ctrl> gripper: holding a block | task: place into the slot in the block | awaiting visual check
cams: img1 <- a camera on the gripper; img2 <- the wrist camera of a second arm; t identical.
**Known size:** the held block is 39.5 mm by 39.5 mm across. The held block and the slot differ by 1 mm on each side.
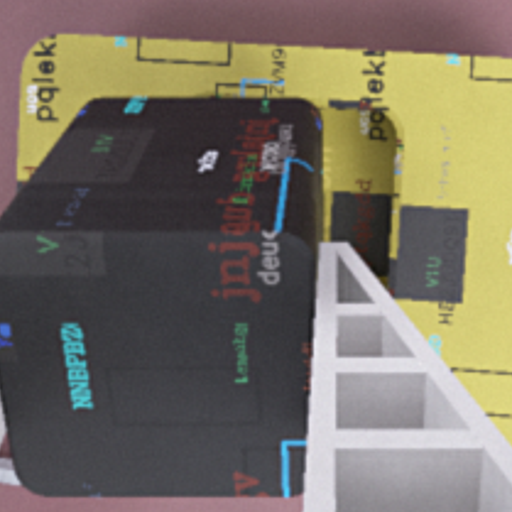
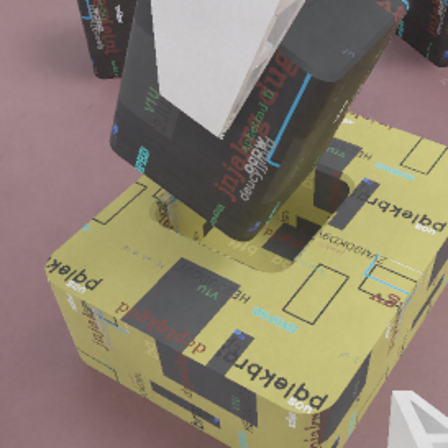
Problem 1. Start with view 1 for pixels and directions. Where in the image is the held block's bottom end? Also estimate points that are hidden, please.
[207, 205]

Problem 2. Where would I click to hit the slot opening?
[283, 212]

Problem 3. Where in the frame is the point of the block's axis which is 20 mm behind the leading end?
[189, 265]

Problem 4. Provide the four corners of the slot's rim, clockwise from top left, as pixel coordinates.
[181, 97], [399, 110], [385, 328], [170, 312]

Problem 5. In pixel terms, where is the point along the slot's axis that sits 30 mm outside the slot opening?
[259, 229]

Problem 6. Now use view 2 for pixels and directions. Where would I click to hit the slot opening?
[253, 197]

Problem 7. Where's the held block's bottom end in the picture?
[219, 153]

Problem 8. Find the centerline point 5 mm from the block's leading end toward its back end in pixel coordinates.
[224, 139]

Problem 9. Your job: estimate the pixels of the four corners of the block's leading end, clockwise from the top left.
[106, 145], [198, 72], [317, 160], [242, 246]

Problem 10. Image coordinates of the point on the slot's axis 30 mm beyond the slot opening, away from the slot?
[249, 98]

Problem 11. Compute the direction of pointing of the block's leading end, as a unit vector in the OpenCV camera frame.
[-0.35, 0.45, 0.82]

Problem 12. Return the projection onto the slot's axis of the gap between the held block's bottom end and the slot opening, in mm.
20.2

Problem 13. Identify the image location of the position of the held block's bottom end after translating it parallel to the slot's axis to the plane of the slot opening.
[224, 217]

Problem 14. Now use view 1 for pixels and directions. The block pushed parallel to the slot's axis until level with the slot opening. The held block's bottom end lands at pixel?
[229, 197]

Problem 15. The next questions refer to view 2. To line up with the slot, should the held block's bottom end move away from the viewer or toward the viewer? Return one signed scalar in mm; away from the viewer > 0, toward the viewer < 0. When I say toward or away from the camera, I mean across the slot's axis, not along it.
7.1

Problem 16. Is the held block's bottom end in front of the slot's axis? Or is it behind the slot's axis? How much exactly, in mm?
7.1 mm in front

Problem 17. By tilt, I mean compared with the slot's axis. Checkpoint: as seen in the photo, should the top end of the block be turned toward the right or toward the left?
left

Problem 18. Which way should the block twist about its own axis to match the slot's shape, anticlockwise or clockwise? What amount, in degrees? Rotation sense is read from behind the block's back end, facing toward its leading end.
3° clockwise

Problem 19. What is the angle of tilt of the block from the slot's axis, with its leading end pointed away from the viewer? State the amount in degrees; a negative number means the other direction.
10

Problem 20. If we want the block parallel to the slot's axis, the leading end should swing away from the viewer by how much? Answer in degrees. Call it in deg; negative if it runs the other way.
-10

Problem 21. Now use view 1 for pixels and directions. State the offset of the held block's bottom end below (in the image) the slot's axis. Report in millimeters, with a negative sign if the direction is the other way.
-2.9

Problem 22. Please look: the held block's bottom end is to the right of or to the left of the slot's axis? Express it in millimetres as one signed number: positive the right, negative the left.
-10.4

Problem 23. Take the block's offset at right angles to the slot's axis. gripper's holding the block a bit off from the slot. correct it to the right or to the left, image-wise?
to the right
